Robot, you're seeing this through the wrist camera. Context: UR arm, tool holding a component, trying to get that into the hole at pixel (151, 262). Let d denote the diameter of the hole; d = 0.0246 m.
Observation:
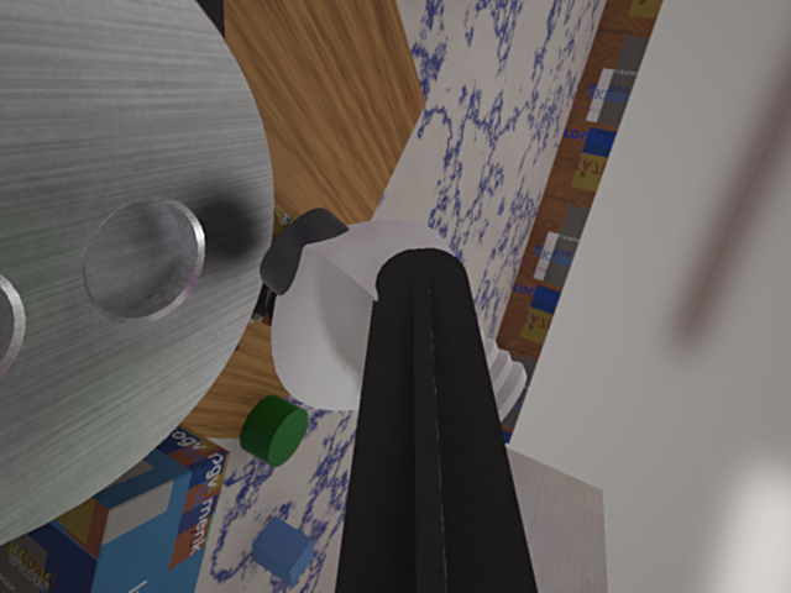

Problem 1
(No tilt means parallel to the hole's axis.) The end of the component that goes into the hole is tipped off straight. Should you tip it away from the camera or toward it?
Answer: away
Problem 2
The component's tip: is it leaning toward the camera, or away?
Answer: toward
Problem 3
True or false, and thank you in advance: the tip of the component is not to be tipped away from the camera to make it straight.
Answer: False
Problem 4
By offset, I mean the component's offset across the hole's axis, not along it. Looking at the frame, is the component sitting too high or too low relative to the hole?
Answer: Too high
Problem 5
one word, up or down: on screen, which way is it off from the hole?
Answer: up
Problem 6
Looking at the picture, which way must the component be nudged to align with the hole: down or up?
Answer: Down
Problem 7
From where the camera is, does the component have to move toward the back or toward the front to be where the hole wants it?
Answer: front
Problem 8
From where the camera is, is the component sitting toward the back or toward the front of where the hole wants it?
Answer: back
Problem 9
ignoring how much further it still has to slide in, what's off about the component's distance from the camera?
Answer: it's too far
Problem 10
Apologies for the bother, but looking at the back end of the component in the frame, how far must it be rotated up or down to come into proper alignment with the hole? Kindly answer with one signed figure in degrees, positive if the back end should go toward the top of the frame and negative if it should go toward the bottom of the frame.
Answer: +21°
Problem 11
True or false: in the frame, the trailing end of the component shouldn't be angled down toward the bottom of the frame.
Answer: True
